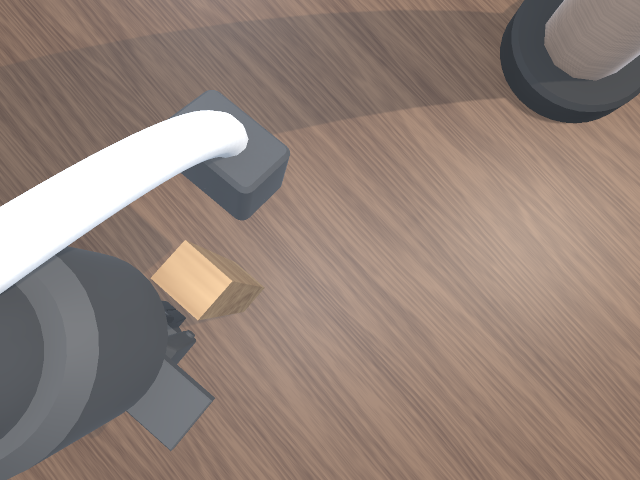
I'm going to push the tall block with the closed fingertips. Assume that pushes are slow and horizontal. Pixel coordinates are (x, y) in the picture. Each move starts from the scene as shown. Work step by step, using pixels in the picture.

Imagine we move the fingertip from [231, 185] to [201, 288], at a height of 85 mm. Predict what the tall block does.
Center of mass: [221, 284]
The push is 85 mm up, and the edge of the base is 11 mm past the center of mass.
Tipping takes table friction over about 0.1, and most tables have more.
Answer: It starts to tip over.

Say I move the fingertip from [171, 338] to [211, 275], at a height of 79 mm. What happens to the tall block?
Center of mass: [221, 284]
The push is 79 mm up, and the edge of the base is 10 mm past the center of mass.
Tipping takes table friction over about 0.1, and most tables have more.
Answer: It starts to tip over.
